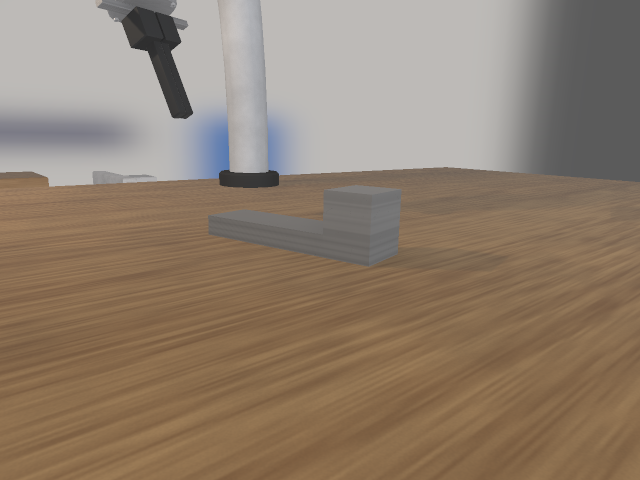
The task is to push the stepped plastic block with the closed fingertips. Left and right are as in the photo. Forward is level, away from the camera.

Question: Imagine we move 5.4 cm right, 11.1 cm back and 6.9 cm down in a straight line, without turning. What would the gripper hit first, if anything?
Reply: Nothing
